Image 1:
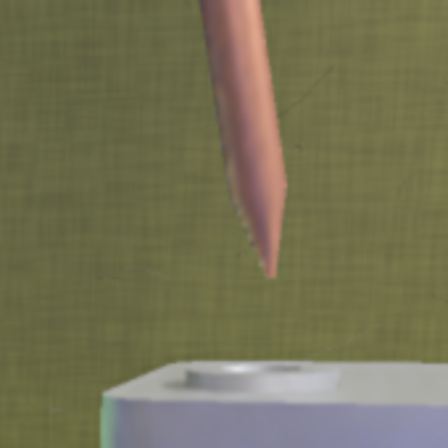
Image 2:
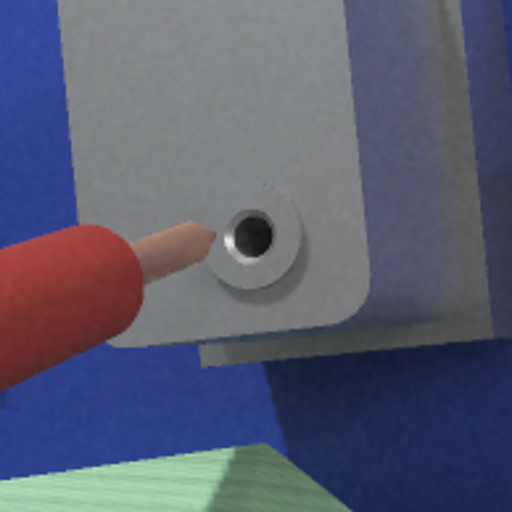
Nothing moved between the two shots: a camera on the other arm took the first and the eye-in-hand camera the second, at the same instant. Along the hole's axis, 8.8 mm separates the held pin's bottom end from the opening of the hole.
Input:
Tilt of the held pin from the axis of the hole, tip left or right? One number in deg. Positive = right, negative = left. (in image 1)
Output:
11.0

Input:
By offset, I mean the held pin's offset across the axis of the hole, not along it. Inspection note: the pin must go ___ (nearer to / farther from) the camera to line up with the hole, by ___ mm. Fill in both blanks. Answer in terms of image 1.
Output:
Nearer to, 1.7 mm

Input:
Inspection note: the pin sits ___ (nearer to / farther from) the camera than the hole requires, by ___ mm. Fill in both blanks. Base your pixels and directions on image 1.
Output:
Farther from, 1.7 mm
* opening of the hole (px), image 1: [261, 368]
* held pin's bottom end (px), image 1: [271, 278]
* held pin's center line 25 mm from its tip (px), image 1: [232, 19]
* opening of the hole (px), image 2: [250, 236]
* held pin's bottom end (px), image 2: [213, 233]
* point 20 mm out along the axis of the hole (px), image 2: [192, 230]
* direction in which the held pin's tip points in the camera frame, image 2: [0.51, -0.23, 0.83]
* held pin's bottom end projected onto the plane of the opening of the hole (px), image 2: [238, 236]
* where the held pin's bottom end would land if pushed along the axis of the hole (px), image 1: [267, 366]
